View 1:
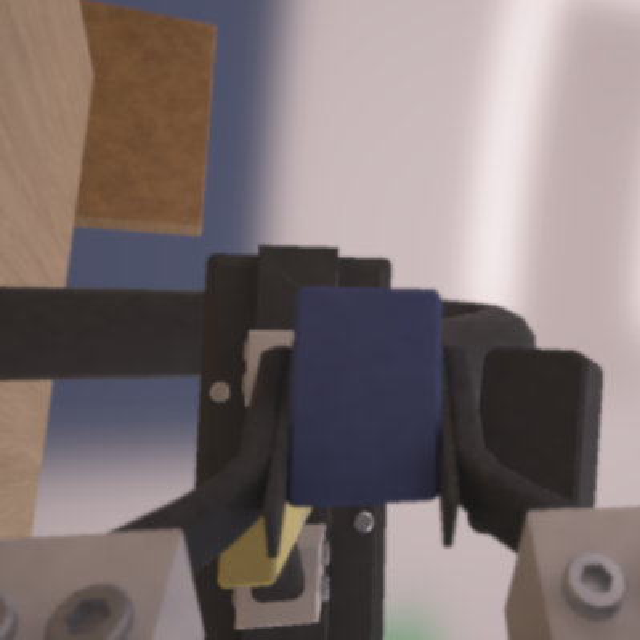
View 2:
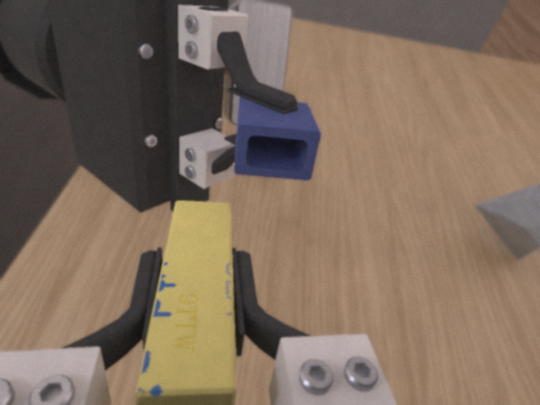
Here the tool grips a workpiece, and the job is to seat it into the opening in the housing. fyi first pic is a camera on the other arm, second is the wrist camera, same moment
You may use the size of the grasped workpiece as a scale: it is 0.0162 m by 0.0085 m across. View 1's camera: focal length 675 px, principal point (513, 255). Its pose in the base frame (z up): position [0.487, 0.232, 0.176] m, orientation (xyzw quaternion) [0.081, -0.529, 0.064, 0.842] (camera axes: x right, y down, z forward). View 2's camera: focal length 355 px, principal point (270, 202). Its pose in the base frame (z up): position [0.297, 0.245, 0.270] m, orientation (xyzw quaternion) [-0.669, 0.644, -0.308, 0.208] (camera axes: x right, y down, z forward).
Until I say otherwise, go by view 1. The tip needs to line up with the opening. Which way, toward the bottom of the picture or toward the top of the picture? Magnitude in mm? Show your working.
Tip at (249, 532), opening at (367, 394)
Gap along the axis ≈ 9.3 mm
Pushed straight in, it lands at (238, 544)
Its miss has a component of 148.2 px toward the bottom of the picture
Scale that way ≈ 7.05 px/mm
Offset = 148.2 / 7.05 = 21.0 mm
Final answer: up, 21.0 mm

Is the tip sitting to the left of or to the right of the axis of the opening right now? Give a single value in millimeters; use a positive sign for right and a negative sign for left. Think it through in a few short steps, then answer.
Tip at (249, 532), opening at (367, 394)
Gap along the axis ≈ 9.3 mm
Pushed straight in, it lands at (238, 544)
Its miss has a component of 119.8 px left
Scale that way ≈ 7.02 px/mm
Offset = 119.8 / 7.02 = 17.1 mm
Final answer: -17.1

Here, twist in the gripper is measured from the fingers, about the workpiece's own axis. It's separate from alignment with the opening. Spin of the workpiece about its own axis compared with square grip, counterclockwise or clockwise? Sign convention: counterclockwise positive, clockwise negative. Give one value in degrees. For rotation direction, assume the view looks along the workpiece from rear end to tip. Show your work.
Across its tip, its midline runs from (224, 533) to (273, 531)
Square in the fingers, that would run from (224, 533) to (273, 531)
So it's rolled about 0°
Final answer: 0

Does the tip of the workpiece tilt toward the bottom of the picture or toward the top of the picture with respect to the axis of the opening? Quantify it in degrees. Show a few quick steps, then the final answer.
Tip at (249, 532)
10 mm back along its center line: (260, 517)
If it were straight, that would be at (259, 521)
The difference has a component of 3.4 px toward the top of the picture
At about 6.25 px/mm, that's 3.4 / 6.25 = 0.5 mm
Its rear end leans asin(0.5 / 10) = 3° that way, so its tip points toward the bottom of the picture
Final answer: down, 3 degrees
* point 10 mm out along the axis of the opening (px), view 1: (367, 394)
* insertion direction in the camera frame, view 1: [0.21, -0.20, -0.96]
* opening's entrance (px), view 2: (276, 153)
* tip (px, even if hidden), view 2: (203, 212)
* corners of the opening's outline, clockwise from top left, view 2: (248, 134), (309, 140), (302, 171), (245, 166)
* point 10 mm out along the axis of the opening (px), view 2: (279, 169)
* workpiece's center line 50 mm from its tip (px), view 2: (190, 363)
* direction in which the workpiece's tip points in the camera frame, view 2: [-0.11, -0.54, 0.84]
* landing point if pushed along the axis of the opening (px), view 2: (206, 196)
